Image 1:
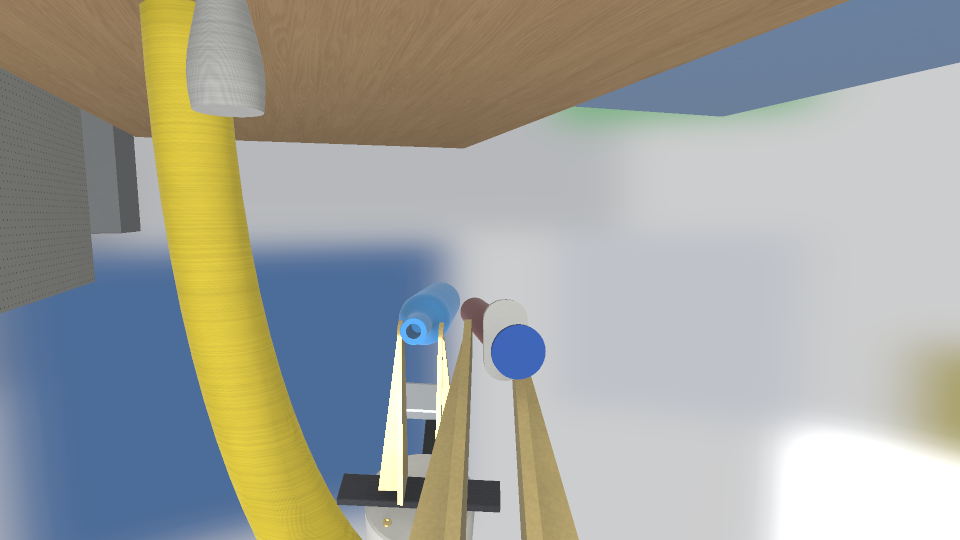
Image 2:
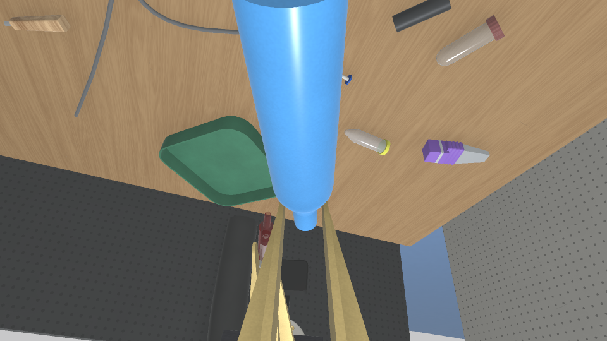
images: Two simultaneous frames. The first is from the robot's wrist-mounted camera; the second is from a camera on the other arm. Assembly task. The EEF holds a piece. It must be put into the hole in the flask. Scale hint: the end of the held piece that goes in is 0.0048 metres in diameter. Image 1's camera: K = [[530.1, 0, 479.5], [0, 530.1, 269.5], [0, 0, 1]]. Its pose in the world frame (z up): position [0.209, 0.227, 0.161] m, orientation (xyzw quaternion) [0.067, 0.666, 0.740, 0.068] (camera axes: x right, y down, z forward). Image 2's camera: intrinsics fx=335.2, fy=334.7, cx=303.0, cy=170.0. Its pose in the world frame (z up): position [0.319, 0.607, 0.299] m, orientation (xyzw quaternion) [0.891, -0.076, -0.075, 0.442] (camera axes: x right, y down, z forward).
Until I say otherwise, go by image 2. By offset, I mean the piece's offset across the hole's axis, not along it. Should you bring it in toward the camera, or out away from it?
In toward the camera

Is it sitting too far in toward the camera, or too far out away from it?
Too far out away from it

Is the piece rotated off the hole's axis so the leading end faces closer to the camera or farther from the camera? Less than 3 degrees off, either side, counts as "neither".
neither

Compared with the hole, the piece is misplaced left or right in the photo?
Left

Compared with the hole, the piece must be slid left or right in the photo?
Right
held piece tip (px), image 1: [467, 305]
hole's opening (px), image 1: [413, 331]
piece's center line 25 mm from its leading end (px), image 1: [476, 313]
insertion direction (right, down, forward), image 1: [0.02, -0.04, 1.00]
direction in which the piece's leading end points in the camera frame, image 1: [-0.15, -0.05, 0.99]
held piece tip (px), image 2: [267, 214]
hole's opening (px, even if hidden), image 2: [305, 220]
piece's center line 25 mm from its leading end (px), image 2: [266, 229]
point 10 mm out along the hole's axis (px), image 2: [306, 228]
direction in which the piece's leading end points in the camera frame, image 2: [0.13, -0.54, -0.83]
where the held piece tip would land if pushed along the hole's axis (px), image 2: [262, 196]
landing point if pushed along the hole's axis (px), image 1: [469, 299]

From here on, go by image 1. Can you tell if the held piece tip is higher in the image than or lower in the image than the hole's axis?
higher

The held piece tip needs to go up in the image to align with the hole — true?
no
